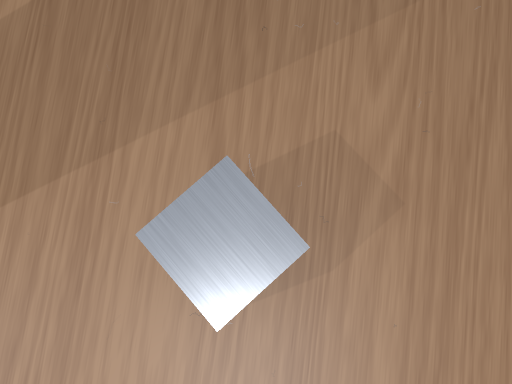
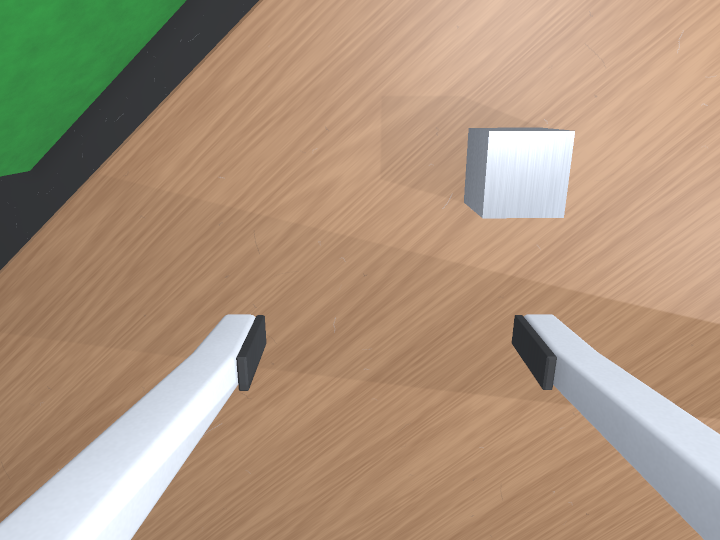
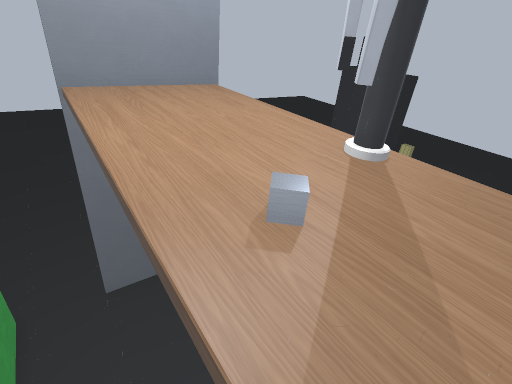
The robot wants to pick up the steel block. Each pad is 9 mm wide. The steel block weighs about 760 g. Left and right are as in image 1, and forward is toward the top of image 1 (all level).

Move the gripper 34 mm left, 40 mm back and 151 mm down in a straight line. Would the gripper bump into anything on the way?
Yes
